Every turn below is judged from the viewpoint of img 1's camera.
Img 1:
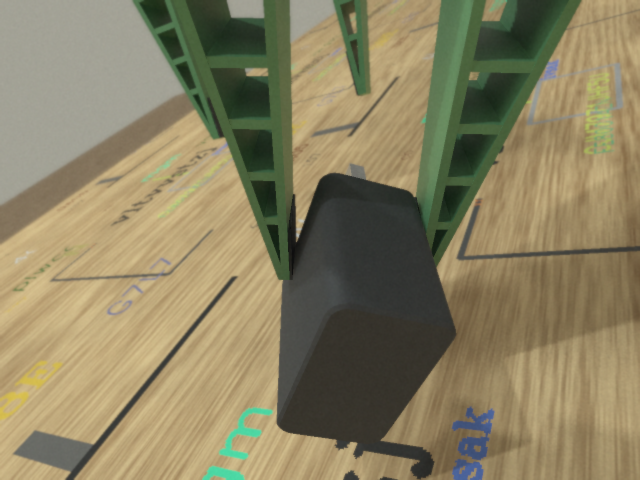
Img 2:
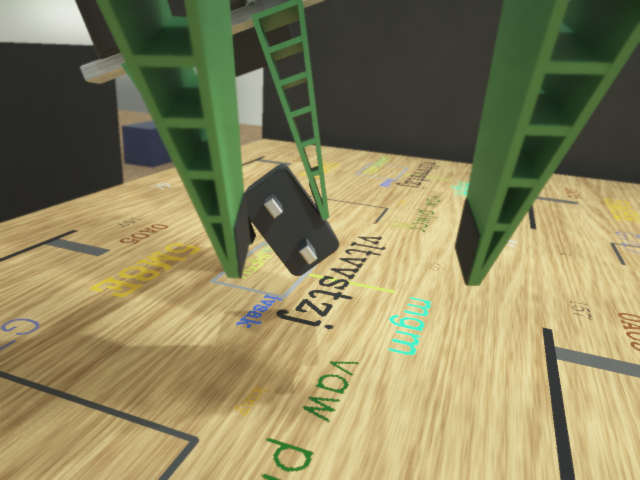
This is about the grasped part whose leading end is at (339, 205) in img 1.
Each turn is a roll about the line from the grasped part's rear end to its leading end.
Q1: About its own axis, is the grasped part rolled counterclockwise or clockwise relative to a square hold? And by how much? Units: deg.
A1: 17 degrees clockwise

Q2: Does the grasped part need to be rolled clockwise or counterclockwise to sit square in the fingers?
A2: counterclockwise

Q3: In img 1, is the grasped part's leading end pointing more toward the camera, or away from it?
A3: away
